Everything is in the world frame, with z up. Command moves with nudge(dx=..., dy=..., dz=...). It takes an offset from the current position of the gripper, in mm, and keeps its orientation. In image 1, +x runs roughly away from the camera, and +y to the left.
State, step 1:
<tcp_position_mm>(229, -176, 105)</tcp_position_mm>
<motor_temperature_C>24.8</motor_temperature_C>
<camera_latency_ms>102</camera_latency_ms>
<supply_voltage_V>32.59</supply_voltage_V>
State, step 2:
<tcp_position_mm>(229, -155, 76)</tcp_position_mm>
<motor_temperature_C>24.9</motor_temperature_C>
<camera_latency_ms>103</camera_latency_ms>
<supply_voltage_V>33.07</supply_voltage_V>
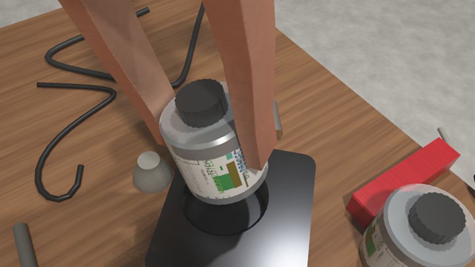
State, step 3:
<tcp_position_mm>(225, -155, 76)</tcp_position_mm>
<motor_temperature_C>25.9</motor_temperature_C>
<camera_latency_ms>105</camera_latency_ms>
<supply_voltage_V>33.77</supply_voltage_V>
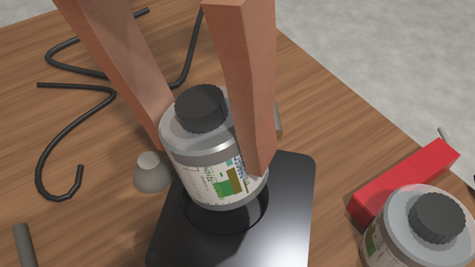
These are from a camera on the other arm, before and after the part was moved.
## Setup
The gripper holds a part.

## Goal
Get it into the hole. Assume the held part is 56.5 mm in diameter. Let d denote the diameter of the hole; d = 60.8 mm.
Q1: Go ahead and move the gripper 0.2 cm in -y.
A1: nudge(dx=0, dy=-2, dz=0)
